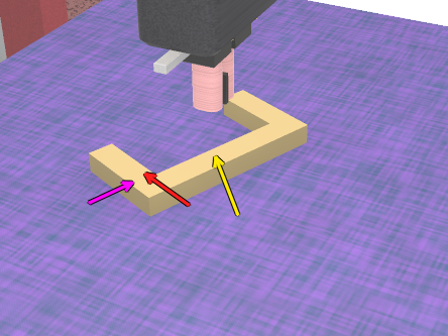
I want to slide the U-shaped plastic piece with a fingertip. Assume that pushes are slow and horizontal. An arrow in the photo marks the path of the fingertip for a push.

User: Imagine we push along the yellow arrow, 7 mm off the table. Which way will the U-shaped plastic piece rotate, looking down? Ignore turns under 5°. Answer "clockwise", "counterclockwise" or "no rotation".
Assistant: no rotation
